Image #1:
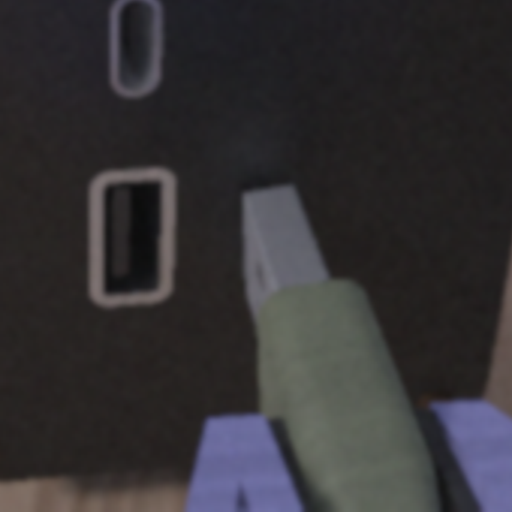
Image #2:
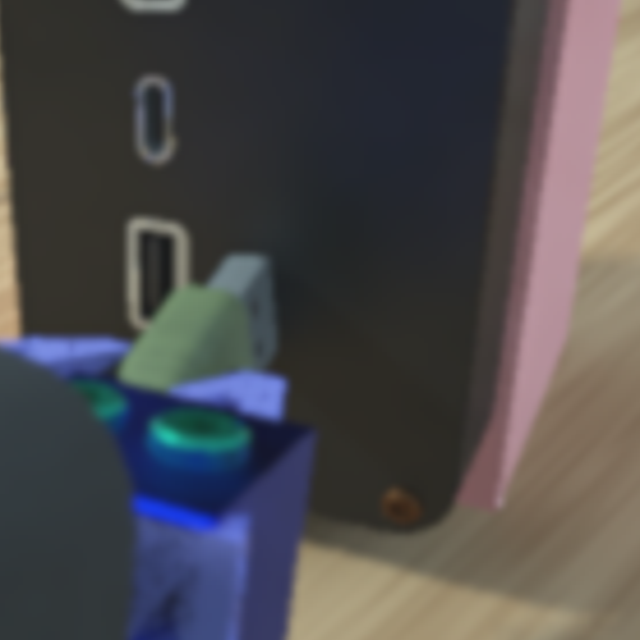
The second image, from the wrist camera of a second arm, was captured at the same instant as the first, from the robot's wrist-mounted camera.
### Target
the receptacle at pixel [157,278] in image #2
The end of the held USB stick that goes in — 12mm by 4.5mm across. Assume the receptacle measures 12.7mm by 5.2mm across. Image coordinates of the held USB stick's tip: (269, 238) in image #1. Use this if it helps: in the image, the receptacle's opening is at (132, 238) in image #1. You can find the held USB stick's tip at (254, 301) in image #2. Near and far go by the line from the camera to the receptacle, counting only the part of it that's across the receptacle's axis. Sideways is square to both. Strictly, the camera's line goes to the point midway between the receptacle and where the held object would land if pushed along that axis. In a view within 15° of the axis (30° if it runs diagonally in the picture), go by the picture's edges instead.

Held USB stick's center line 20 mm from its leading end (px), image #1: (341, 459)
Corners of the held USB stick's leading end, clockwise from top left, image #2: (229, 254), (269, 256), (278, 348), (240, 344)
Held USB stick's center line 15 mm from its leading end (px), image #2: (207, 373)
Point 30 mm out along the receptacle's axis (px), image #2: (36, 404)
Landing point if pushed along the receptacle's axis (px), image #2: (256, 299)
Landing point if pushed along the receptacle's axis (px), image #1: (267, 233)

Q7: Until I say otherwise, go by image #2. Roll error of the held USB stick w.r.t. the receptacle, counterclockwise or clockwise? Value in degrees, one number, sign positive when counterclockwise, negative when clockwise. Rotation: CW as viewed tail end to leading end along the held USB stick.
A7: 5.4

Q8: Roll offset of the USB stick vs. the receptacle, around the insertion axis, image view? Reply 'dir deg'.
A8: ccw 5.4

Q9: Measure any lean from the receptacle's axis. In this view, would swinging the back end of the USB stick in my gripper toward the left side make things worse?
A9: No

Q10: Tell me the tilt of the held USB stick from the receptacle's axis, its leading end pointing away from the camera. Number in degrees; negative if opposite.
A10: -2.0

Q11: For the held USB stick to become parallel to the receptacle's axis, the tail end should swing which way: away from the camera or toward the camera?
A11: Toward

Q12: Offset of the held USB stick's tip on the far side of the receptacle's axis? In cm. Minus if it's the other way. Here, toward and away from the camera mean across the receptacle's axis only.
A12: -0.65

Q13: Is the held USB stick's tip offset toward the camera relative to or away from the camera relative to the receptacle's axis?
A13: Toward

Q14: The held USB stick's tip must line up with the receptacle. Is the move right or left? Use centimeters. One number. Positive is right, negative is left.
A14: -1.01

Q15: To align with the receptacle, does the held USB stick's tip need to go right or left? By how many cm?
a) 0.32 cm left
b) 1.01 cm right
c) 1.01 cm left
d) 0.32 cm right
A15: c

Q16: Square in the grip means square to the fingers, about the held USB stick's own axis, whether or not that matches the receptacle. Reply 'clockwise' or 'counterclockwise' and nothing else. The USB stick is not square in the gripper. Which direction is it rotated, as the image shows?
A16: counterclockwise

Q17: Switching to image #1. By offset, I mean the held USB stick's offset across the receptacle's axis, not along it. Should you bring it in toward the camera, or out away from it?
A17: In toward the camera

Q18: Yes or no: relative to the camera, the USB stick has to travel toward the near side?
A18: Yes

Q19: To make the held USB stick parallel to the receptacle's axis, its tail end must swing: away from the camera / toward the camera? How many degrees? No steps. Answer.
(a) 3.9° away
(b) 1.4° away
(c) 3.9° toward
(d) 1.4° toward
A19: c

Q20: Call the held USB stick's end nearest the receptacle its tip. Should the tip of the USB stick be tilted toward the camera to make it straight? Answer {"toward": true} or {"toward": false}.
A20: {"toward": false}
